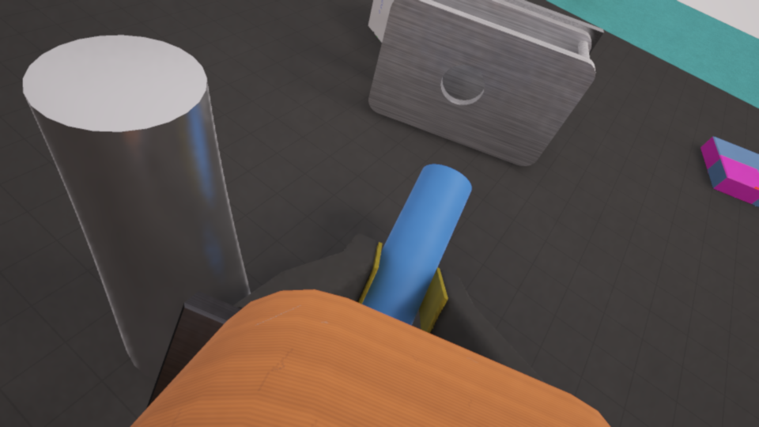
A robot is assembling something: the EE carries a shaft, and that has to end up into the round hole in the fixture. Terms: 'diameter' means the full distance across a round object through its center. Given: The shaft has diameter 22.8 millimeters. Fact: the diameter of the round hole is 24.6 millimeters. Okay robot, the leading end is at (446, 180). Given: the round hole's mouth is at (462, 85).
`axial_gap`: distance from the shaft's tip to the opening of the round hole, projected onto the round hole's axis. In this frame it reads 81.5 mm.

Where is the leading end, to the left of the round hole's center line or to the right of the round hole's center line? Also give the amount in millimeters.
Right, 5 mm
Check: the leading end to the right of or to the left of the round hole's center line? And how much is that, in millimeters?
Right, 5 mm
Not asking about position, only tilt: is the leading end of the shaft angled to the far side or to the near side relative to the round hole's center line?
Near side
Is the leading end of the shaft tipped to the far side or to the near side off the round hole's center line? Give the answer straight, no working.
Near side
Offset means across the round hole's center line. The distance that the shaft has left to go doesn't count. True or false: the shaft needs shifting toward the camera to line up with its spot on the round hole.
False
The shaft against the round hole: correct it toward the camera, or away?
away
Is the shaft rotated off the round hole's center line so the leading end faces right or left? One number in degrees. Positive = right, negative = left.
+9
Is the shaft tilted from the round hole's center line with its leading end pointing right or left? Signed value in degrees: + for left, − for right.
-9
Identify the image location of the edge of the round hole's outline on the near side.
(467, 65)
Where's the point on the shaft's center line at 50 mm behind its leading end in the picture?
(397, 283)
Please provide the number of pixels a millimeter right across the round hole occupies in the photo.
1.8
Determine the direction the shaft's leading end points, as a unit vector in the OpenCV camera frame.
[0.44, -0.83, 0.34]
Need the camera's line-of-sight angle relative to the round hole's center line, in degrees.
29°
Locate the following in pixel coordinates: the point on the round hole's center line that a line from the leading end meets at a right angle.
(435, 179)
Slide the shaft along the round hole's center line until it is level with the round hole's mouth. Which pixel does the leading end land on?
(470, 86)
